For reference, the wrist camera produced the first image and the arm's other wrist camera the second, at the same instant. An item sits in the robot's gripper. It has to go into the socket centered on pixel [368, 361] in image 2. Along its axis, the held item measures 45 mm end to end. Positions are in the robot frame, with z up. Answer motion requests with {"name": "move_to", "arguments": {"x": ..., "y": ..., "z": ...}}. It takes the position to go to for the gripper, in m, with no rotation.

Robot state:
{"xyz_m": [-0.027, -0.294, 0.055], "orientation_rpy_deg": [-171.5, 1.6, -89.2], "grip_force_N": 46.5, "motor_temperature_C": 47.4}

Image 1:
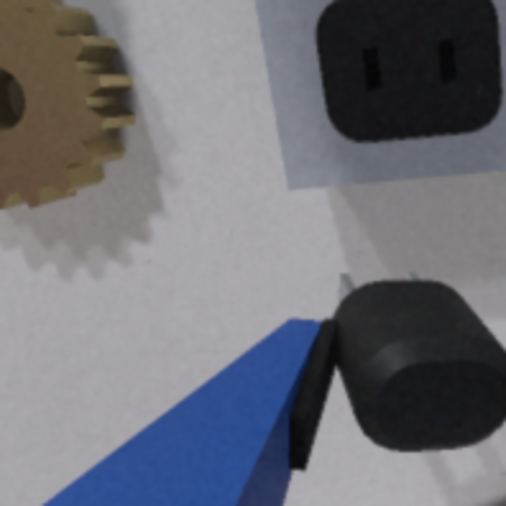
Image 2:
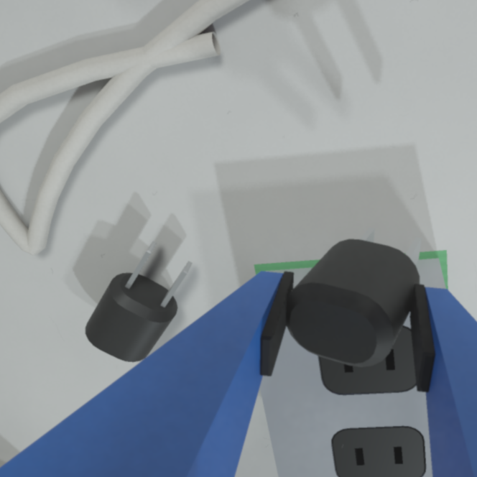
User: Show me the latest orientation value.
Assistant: [-171.5, 1.6, -89.2]
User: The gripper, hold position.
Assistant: {"name": "move_to", "arguments": {"x": -0.027, "y": -0.294, "z": 0.055}}
